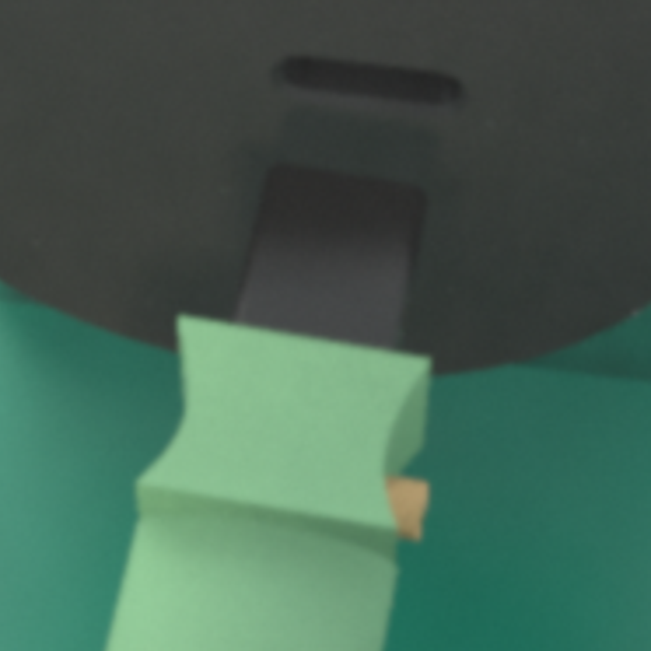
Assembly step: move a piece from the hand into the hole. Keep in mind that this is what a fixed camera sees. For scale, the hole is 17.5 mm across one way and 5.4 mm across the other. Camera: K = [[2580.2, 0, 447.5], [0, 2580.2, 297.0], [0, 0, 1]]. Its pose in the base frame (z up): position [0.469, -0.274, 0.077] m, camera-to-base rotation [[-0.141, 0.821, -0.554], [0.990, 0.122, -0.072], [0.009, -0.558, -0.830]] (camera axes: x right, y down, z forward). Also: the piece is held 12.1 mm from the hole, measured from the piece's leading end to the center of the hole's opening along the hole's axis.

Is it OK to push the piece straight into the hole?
No. Tilt the piece's back end 4° to the near side, pivoting on its tip. Roll it 3° counterclockwise, as seen from its back end. Shift the piece 0.8 mm to the far side. Then push it straight in.
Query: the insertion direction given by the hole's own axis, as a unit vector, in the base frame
[-1.00, 0.00, 0.00]
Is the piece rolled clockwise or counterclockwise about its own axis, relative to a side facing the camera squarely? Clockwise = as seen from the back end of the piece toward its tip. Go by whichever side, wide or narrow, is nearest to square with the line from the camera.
Counterclockwise
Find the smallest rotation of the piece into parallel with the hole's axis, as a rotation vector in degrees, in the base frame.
[0, -4, 1]
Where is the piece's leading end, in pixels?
(348, 182)
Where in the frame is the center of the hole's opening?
(369, 87)
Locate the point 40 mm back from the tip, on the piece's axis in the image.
(261, 574)
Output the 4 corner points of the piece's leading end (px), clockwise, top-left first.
(272, 160), (425, 186), (423, 204), (272, 178)
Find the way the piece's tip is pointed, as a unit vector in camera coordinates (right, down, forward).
[0.17, -0.85, 0.50]
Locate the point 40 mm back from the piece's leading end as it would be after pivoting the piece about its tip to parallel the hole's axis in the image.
(271, 561)
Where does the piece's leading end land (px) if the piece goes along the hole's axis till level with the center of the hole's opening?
(368, 81)
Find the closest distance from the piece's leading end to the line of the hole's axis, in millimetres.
0.8 mm
